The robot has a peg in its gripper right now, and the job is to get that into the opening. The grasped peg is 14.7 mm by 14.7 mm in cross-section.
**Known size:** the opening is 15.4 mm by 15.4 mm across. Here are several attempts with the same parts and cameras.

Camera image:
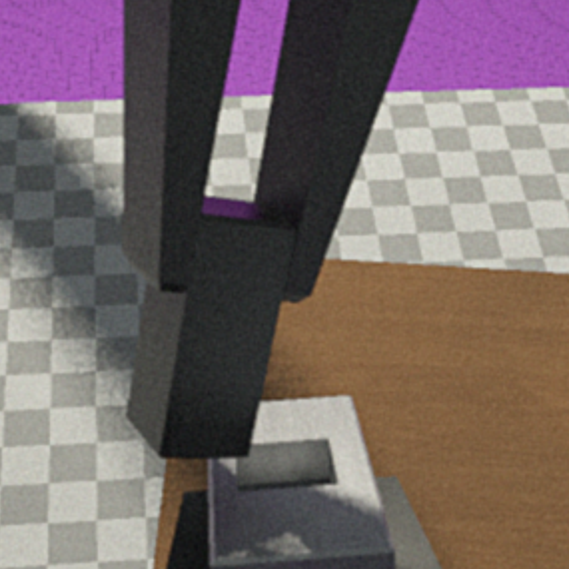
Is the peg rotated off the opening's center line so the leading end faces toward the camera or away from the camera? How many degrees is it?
Toward, 5.6°
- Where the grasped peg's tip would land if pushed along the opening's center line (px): (189, 474)
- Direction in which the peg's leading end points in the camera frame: [-0.20, 0.88, 0.43]

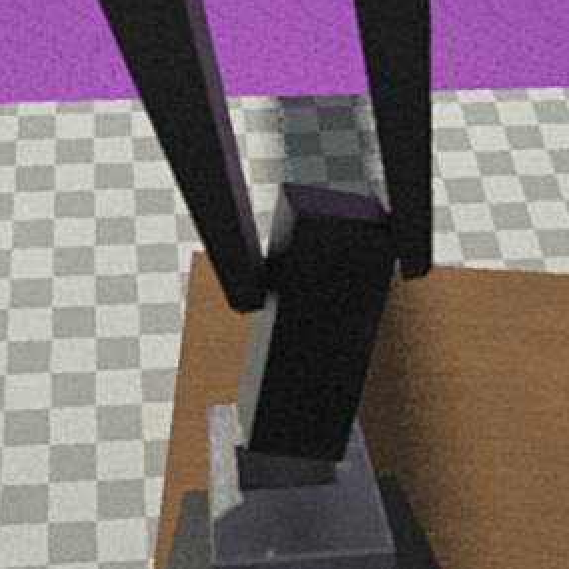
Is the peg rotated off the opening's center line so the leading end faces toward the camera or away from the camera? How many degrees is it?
Toward, 0.8°
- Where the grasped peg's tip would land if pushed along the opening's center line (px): (289, 478)
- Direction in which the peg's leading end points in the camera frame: [-0.19, 0.84, 0.51]

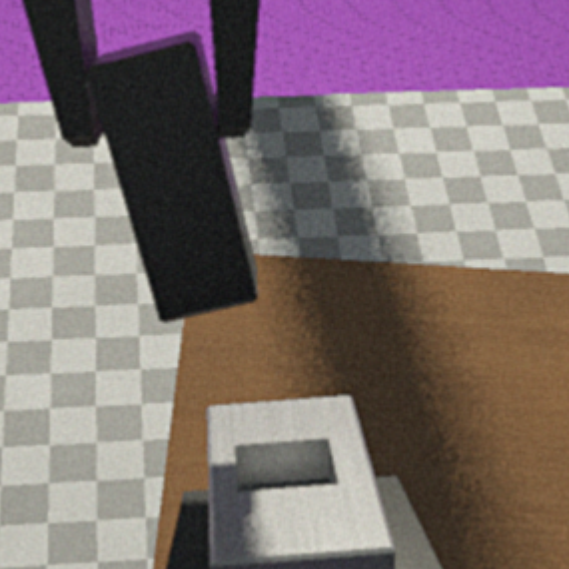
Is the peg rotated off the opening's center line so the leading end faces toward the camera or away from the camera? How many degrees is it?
Toward, 2.6°
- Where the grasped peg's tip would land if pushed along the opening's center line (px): (224, 448)
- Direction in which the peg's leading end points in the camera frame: [0.23, 0.84, 0.49]

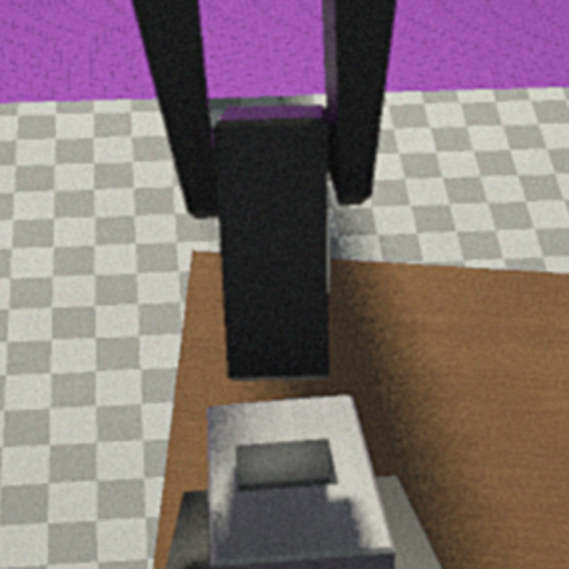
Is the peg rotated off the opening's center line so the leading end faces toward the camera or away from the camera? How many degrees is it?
Toward, 4.5°
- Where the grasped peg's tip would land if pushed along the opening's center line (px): (285, 463)
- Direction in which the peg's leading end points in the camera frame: [0.04, 0.88, 0.47]

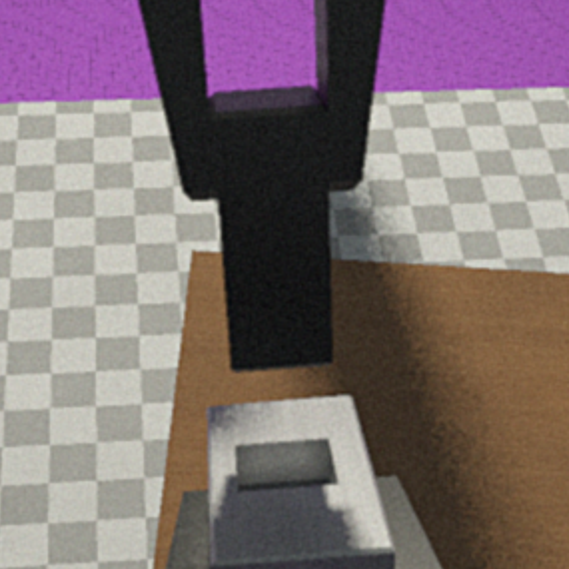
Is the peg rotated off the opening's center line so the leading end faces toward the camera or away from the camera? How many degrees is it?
0.0°
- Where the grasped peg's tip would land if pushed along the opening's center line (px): (284, 464)
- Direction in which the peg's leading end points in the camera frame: [0.05, 0.84, 0.53]

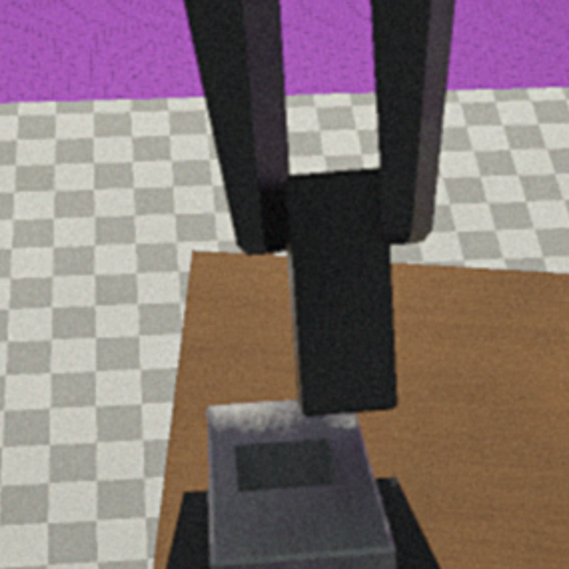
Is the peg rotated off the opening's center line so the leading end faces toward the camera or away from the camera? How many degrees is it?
Toward, 16.9°
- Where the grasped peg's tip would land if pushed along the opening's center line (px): (346, 441)
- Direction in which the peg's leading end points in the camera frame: [0.08, 0.96, 0.26]
